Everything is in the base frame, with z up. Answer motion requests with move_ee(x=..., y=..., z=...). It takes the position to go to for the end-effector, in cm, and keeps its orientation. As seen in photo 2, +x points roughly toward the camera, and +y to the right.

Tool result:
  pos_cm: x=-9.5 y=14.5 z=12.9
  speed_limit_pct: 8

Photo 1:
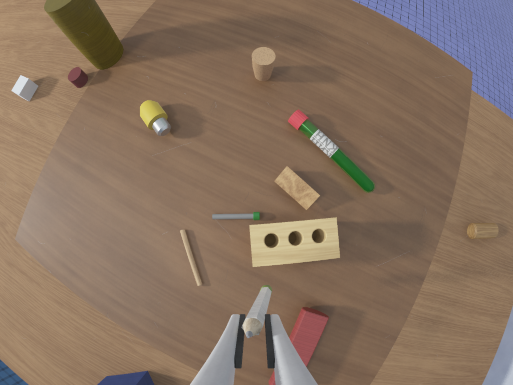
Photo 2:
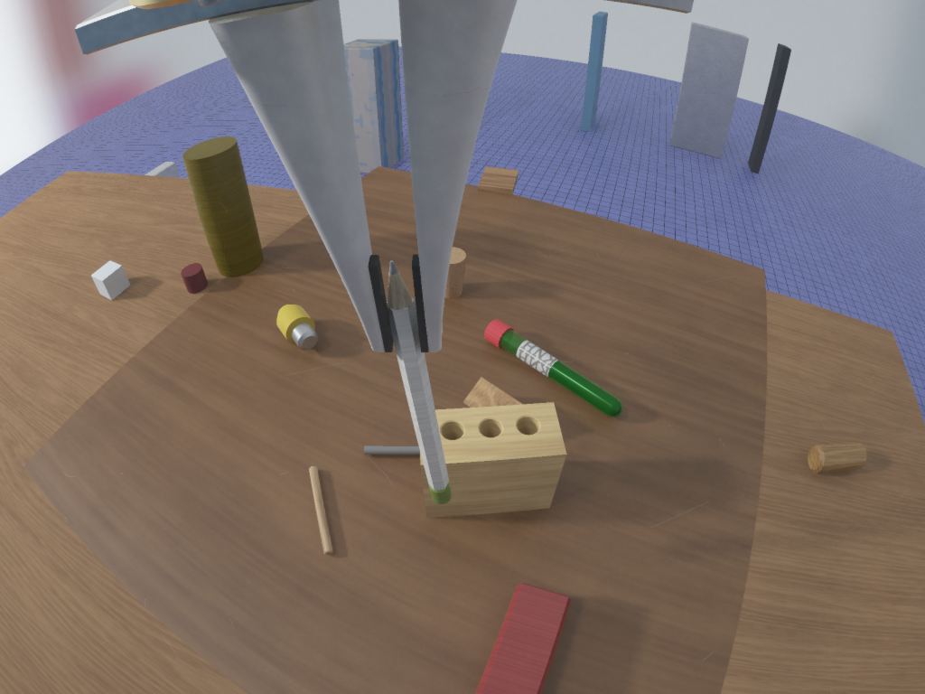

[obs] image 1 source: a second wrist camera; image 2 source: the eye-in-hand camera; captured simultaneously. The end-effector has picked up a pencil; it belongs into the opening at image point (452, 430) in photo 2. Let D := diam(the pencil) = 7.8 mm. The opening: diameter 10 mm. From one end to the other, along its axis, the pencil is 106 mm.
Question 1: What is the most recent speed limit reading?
8%

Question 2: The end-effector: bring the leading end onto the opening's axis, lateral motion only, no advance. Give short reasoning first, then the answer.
Now at x=-9.5 y=14.5 z=12.9
Move by x=-3.4 y=0.5 z=0.0
x: -9.5 - 3.4 = -12.9
y: 14.5 + 0.5 = 15.0
z: 12.9 + 0.0 = 12.9
Answer: move_ee(x=-12.9, y=15.0, z=12.9)

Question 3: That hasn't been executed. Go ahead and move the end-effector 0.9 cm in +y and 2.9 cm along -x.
move_ee(x=-12.4, y=15.4, z=12.9)
